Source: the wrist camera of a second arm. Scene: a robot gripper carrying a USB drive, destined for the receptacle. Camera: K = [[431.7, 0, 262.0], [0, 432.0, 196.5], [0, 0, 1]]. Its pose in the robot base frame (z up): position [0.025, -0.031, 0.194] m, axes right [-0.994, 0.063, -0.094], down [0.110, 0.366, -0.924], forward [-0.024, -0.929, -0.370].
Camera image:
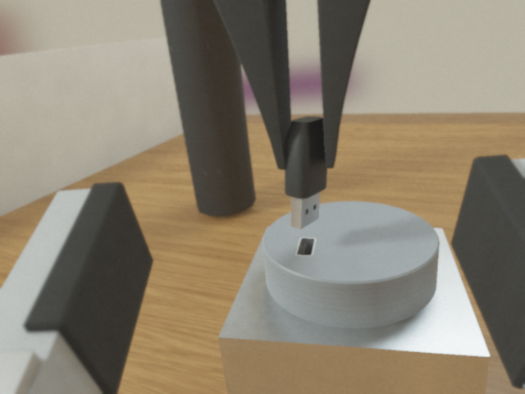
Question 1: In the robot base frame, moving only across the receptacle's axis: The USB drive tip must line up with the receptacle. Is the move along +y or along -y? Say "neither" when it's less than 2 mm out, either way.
neither
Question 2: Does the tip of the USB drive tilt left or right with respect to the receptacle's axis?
Left
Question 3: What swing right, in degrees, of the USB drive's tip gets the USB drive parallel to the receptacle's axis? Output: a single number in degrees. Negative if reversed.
5
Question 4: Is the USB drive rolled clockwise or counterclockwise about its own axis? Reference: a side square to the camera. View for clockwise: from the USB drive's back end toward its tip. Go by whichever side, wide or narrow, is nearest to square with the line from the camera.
Clockwise
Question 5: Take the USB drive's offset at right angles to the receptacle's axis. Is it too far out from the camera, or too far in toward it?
Too far out from the camera, 2 mm.
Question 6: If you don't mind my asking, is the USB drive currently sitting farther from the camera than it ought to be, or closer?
farther
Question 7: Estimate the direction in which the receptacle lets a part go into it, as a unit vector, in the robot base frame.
[0.00, 0.00, -1.00]
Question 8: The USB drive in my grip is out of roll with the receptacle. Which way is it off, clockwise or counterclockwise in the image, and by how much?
Clockwise, by 26°.
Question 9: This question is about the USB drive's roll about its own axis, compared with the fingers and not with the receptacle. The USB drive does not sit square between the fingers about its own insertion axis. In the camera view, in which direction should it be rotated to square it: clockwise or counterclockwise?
Counterclockwise
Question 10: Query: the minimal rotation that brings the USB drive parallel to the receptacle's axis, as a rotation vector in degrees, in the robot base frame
[-1, 5, 0]
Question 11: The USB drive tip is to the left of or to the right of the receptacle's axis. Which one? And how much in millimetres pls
0 mm
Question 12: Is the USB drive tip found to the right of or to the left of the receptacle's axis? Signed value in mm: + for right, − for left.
0
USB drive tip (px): (305, 222)
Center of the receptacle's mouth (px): (306, 246)
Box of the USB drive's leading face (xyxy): [290, 215, 319, 229]
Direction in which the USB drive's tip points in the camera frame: [0.01, 0.94, 0.35]
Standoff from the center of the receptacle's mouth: 9 mm
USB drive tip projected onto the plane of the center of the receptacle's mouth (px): (306, 244)
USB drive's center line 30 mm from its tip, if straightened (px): (300, 141)
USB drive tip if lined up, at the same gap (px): (304, 224)
